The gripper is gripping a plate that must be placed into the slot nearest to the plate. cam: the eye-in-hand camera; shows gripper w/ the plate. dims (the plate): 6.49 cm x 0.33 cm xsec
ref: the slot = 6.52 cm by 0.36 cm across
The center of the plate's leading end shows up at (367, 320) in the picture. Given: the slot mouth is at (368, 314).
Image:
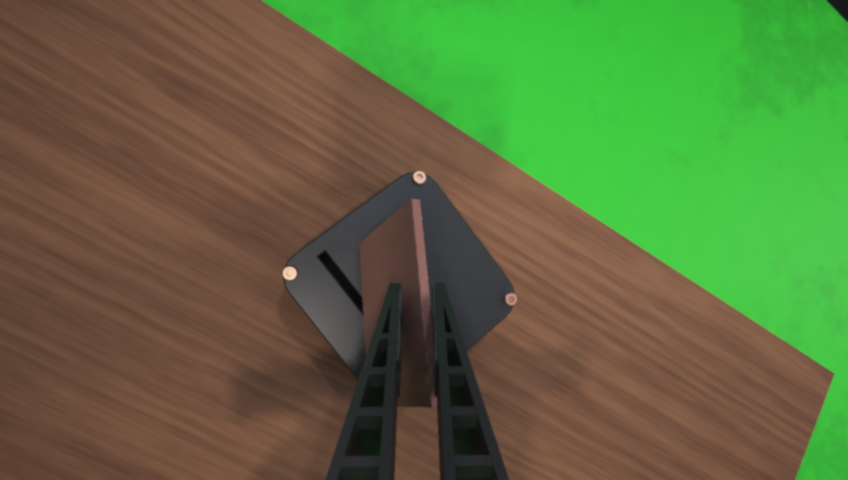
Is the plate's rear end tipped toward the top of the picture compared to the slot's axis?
yes
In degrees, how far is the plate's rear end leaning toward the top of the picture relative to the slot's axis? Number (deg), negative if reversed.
14
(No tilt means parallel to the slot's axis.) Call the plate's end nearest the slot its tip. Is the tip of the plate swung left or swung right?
It's swung left.
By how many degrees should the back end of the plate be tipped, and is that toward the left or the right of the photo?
17°, toward the left.
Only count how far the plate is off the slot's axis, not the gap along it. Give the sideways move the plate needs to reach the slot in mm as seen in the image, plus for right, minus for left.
+1.4 mm
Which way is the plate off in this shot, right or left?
It's off to the left.
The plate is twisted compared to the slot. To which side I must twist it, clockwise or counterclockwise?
Counterclockwise
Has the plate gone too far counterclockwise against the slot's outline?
No
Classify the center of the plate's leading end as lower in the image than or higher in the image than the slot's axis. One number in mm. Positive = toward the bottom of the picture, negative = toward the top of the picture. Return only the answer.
1.4
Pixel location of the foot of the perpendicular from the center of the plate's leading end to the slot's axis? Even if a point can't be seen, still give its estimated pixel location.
(371, 316)
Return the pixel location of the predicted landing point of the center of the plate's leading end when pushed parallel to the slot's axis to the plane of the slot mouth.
(365, 317)
